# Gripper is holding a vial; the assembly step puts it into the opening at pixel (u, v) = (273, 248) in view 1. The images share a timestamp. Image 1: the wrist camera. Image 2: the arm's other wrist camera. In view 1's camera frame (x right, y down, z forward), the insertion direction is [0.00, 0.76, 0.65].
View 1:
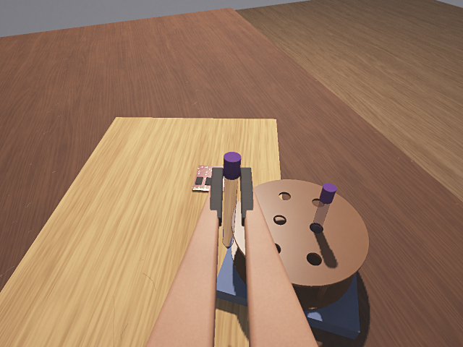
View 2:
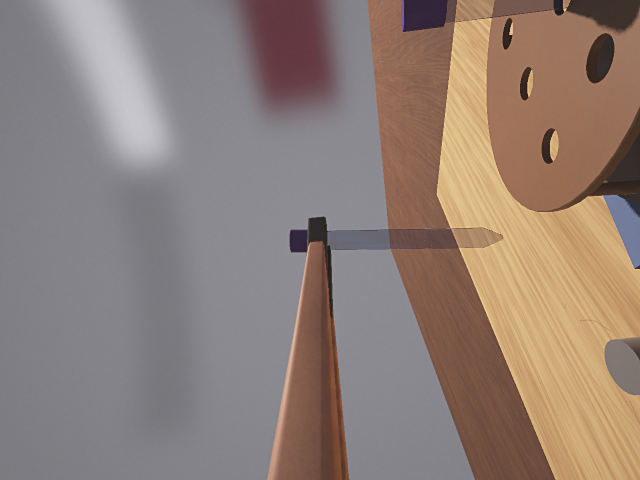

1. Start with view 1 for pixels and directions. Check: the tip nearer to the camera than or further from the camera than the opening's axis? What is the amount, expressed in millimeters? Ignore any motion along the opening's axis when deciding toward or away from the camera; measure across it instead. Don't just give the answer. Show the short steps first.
View 1: tip at [227, 247], opening at [273, 248]
View 2: tip at [502, 237], opening at [549, 146]
Let g be the gap along the axis, d the offset away from view 1's camera, and s the offset to the right in view 1
s ≈ -39.7 mm
In view 1 it looks -7.4 mm out along the axis: 0.58 g + 0.81 d + 0.12 s = -7.4
In view 2 it looks 15.7 mm out along the axis: 0.91 g + 0.32 d - 0.26 s = 15.7
Solving: g = 9.4 mm, d = -10.0 mm
Answer: 10.0 mm nearer
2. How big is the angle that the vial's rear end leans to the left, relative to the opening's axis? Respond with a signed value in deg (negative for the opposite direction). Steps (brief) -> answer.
Tip at [227, 247]
50 mm back along its center line: [229, 207]
If it were straight, that would be at [226, 207]
The difference has a component of 2.9 px to the right
At about 1.37 px/mm, that's 2.9 / 1.37 = 2.1 mm
Its rear end leans asin(2.1 / 50) = 2° that way, so its tip points to the left
Answer: -2
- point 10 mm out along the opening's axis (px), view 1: [274, 242]
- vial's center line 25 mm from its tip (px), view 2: [444, 238]
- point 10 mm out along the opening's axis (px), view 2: [521, 148]
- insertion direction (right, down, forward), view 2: [0.99, -0.05, -0.14]
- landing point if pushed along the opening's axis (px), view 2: [525, 236]
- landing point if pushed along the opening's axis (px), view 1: [227, 254]
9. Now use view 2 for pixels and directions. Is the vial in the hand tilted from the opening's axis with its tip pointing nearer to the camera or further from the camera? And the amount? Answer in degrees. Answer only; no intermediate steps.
1° further
